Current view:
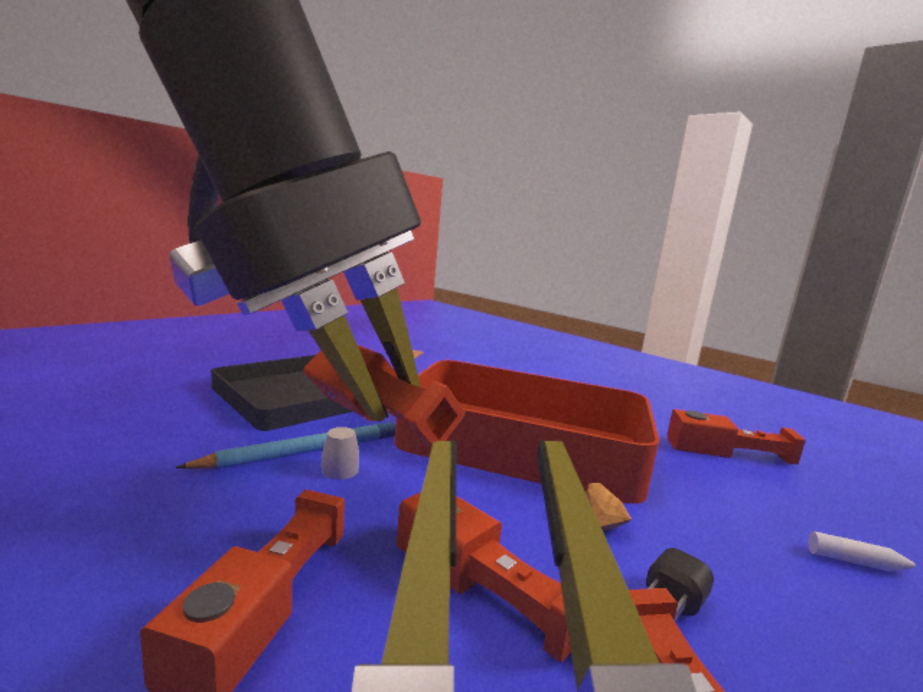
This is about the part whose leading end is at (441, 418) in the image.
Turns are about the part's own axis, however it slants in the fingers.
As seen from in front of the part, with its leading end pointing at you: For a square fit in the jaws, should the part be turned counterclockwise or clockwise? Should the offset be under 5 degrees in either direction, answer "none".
clockwise
